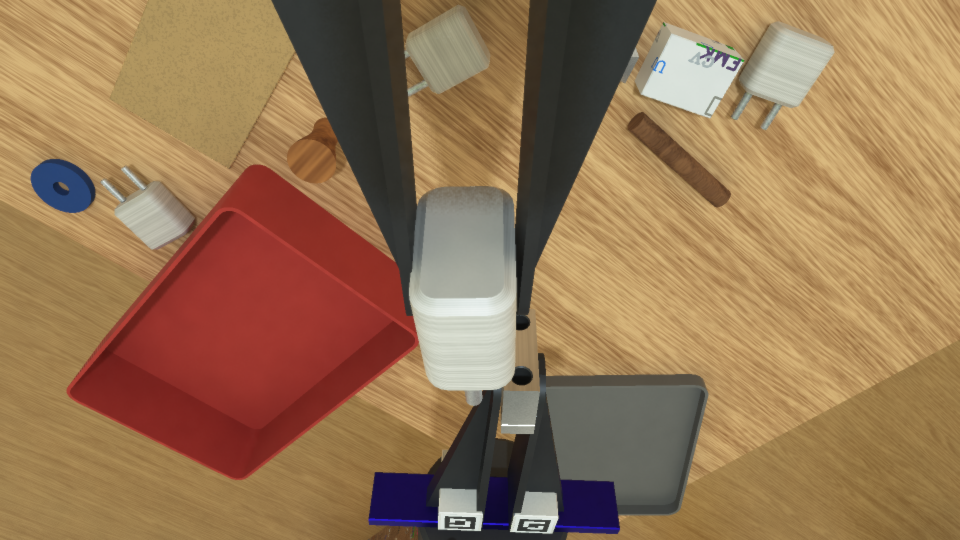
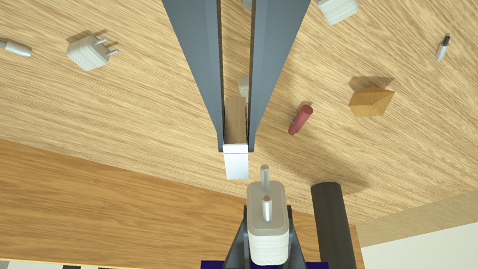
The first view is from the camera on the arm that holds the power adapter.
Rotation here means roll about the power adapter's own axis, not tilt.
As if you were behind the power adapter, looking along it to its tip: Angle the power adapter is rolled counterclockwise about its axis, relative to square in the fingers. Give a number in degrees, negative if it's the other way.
-2
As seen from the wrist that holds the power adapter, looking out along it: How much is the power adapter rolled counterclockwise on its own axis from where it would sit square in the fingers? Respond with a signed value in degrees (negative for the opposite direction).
-2
